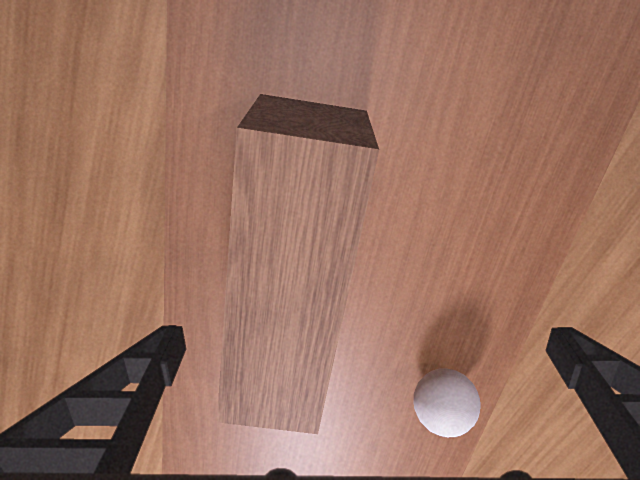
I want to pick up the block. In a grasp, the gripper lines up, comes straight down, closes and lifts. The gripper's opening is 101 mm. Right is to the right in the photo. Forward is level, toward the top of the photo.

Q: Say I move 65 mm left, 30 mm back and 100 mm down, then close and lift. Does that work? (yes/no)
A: no

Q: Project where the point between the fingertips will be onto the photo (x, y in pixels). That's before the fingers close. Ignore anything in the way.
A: [219, 254]

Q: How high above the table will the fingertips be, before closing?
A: 31 mm
